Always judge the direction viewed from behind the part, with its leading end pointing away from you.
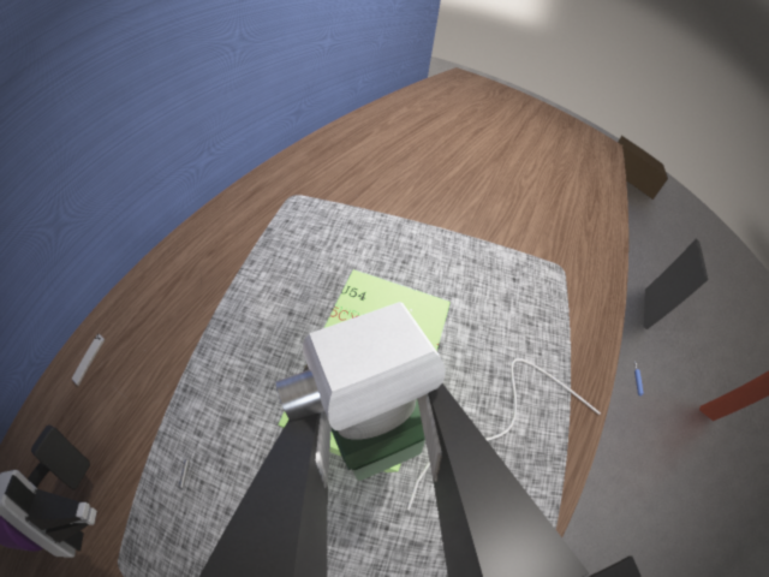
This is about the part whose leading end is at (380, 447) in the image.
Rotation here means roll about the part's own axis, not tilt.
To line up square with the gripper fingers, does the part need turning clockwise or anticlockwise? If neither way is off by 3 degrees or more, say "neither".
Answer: Clockwise
